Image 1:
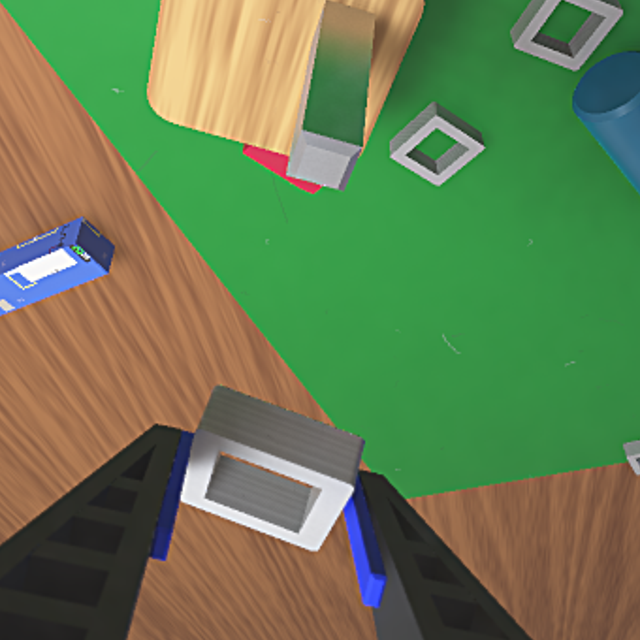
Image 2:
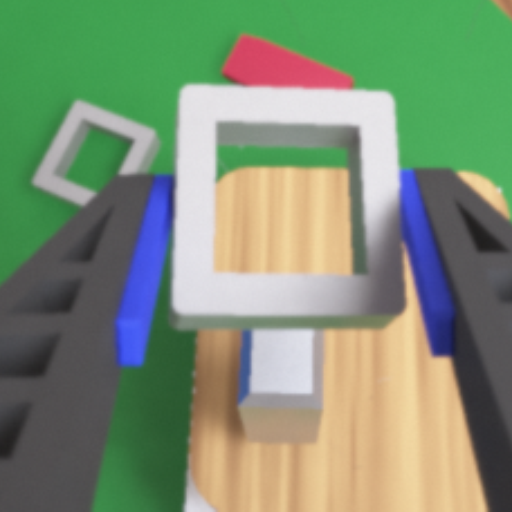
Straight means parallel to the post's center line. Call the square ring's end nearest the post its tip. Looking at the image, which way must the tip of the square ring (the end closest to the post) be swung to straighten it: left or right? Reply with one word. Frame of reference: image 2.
right
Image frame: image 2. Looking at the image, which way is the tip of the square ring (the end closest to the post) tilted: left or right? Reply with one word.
left
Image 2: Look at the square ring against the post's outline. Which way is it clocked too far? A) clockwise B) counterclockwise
B
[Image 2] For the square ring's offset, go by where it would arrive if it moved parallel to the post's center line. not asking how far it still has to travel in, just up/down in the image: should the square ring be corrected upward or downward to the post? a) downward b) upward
a
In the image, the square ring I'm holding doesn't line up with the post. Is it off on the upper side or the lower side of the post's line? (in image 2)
upper
